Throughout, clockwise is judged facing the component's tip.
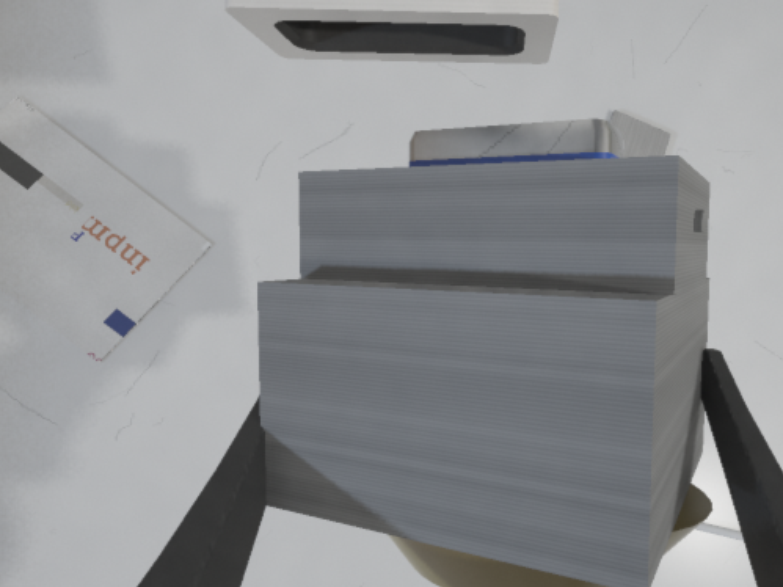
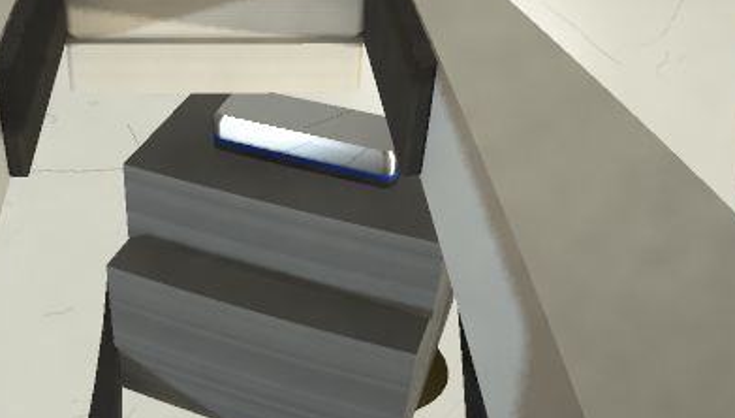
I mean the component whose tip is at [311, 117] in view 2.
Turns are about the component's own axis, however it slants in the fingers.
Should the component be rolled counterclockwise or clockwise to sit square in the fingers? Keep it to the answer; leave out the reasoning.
counterclockwise

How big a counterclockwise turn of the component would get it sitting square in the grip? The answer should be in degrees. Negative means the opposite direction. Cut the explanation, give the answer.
24.5
